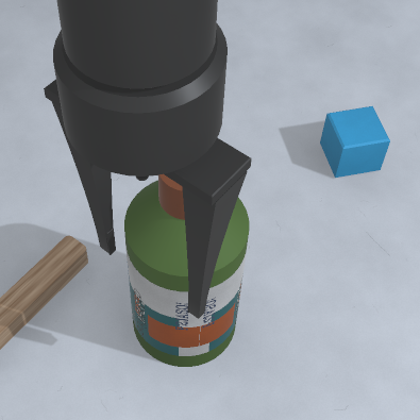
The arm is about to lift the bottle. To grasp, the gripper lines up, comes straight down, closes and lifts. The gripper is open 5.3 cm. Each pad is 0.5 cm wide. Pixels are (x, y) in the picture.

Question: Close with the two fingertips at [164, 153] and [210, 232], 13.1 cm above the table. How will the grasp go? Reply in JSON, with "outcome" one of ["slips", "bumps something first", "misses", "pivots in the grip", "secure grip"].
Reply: {"outcome": "secure grip"}
